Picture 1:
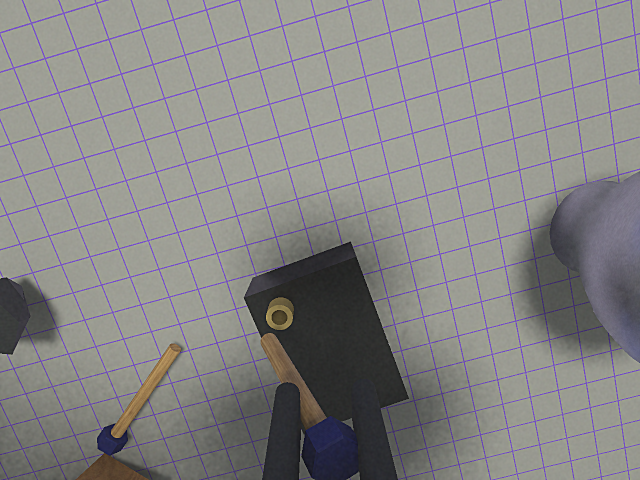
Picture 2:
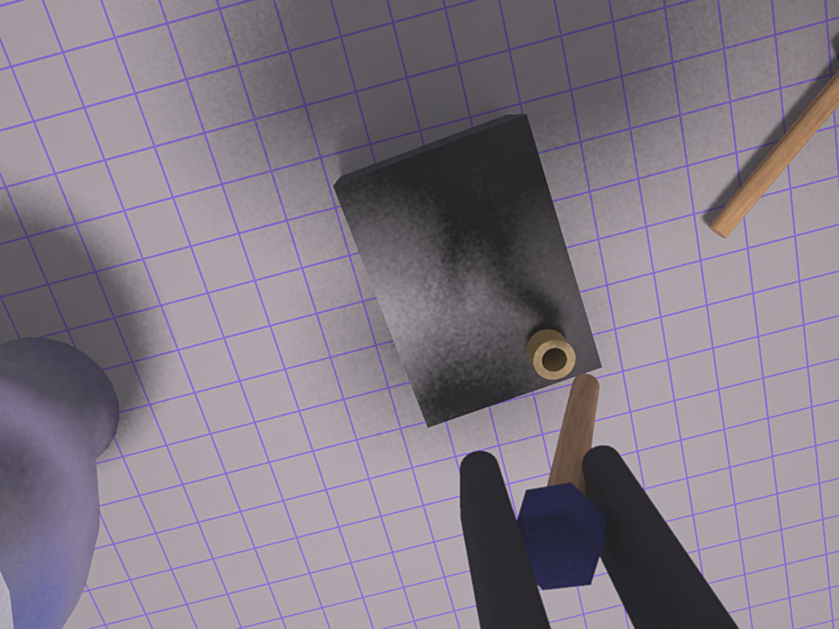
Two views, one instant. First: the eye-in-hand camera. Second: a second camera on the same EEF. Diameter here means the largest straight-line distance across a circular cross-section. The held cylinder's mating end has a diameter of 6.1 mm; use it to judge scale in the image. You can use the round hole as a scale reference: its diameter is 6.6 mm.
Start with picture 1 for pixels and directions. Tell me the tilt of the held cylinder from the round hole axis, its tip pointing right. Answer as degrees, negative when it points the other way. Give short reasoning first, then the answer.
Tip at (268, 341)
50 mm back along its center line: (315, 422)
If it were straight, that would be at (248, 428)
The difference has a component of 64.8 px right
At about 3.91 px/mm, that's 64.8 / 3.91 = 16.6 mm
Its back end leans asin(16.6 / 50) = 19° that way, so its tip points left
Answer: -19
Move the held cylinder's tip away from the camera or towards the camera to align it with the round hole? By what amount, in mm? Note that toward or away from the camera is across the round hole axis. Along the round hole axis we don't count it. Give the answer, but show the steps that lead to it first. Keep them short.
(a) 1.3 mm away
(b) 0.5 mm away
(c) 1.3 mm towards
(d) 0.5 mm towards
Picture 1: tip at (268, 341), round hole at (279, 317)
Picture 2: tip at (585, 386), round hole at (554, 359)
Let g be the gap along the axis, d the offset away from picture 1's camera, and s the offset to the right in picture 1
s ≈ -2.2 mm
In picture 1 it looks 8.9 mm out along the axis: 0.39 g + 0.92 d + 0.01 s = 8.9
In picture 2 it looks 8.8 mm out along the axis: 0.41 g - 0.6 d - 0.68 s = 8.8
Solving: g = 19.8 mm, d = 1.3 mm
Answer: c
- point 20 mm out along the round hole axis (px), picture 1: (275, 339)
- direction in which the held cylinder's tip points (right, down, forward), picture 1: [-0.35, -0.22, 0.91]
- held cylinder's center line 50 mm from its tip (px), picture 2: (564, 496)
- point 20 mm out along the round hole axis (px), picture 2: (575, 390)
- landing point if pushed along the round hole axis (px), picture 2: (563, 356)
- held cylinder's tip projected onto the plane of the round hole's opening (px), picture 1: (273, 319)
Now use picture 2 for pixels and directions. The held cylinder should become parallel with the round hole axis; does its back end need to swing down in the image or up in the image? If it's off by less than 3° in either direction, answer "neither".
neither
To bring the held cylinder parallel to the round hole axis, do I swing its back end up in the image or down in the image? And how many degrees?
down, 1°
